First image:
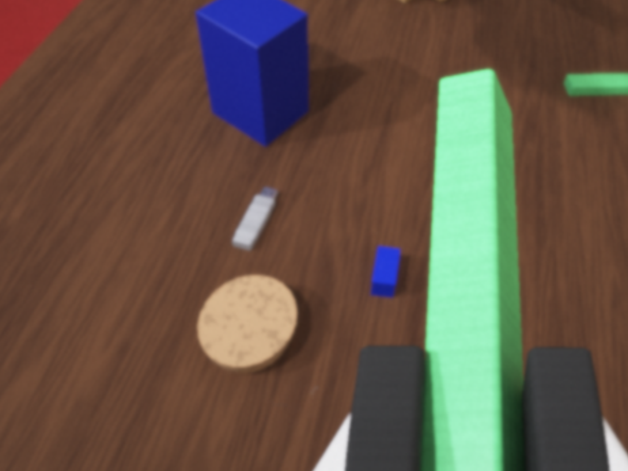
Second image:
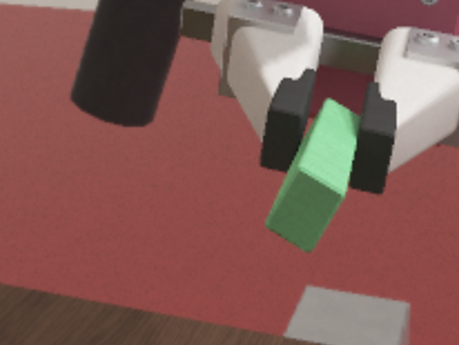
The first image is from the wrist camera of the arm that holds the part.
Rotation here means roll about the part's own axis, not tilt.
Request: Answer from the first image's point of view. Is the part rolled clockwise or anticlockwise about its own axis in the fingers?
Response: anticlockwise
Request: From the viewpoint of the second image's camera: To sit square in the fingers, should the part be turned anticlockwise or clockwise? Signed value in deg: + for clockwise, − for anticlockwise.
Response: -18
